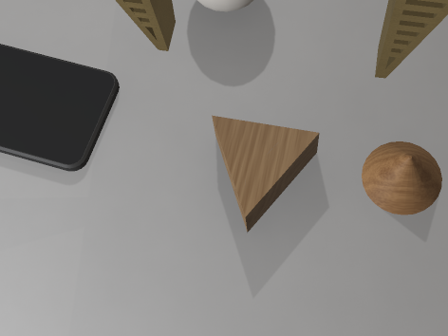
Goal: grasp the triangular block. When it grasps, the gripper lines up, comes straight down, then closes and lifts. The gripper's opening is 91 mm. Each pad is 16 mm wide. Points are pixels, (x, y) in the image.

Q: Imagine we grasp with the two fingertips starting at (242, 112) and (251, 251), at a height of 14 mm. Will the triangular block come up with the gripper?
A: Yes
